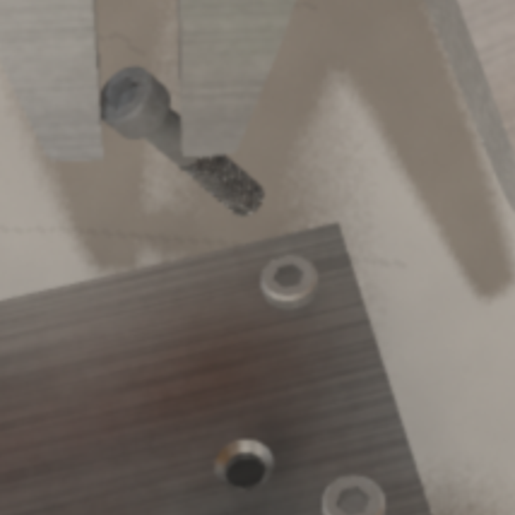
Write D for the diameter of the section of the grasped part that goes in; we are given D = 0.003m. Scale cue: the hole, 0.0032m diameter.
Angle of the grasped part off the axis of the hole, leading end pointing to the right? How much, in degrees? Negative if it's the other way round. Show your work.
Leading end at x=248, y=200
10 mm back along its center line: x=176, y=139
If it were straight, that would be at x=232, y=111
The difference has a component of 60.4 px to the left
At about 13.9 px/mm, that's 60.4 / 13.9 = 4.3 mm
Its upper end leans asin(4.3 / 10) = 25° that way, so its leading end points to the right
So: +25
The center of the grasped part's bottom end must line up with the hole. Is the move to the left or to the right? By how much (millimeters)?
4.2 mm left
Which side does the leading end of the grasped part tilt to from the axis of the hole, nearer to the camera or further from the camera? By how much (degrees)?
4° further
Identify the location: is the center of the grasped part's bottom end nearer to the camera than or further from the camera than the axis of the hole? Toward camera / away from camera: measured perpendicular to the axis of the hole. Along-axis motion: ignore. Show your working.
Leading end at x=248, y=200, hole at x=244, y=465
Gap along the axis ≈ 16.0 mm
Pushed straight in, it lands at x=270, y=323
Its miss has a component of 134.2 px further from the camera
Scale that way ≈ 10.51 px/mm
Offset = 134.2 / 10.51 = 12.8 mm
So: further
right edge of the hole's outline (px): x=264, y=461
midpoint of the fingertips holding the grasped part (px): x=141, y=132
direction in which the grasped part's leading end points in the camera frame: [0.55, 0.47, 0.69]
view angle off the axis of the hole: 32°
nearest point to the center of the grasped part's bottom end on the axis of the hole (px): x=218, y=346
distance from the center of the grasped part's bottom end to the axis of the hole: 13.4 mm
